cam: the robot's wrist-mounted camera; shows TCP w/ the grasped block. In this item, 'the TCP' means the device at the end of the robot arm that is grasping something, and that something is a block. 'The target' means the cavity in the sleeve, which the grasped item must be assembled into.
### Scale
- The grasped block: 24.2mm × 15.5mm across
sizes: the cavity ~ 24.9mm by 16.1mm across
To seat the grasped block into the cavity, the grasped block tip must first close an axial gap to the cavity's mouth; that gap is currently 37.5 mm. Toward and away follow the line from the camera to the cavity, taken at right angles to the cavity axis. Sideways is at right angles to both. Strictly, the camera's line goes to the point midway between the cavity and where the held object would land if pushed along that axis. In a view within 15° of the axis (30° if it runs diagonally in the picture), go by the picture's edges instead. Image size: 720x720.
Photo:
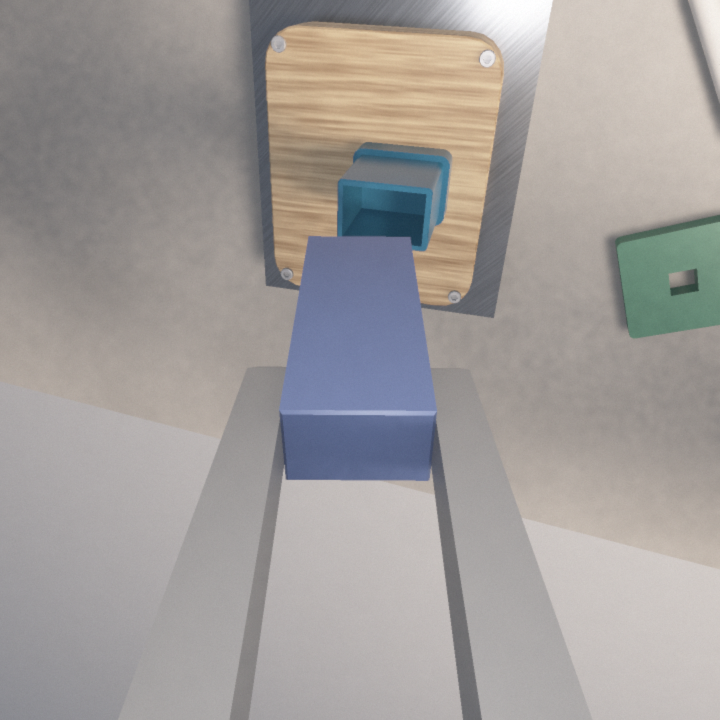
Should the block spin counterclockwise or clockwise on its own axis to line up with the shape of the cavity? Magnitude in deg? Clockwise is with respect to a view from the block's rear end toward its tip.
1 degree clockwise
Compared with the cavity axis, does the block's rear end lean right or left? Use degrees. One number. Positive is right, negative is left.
13
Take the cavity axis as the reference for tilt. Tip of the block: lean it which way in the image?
Right
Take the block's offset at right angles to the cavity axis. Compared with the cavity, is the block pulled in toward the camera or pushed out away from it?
Pulled in
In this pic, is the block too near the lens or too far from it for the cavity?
Too near
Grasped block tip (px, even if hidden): (359, 264)
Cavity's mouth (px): (382, 216)
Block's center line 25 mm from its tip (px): (358, 319)
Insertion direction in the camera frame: [0.23, -0.54, 0.81]
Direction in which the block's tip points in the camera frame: [0.00, -0.59, 0.81]
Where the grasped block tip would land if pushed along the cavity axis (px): (387, 213)
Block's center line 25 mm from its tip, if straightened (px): (332, 313)
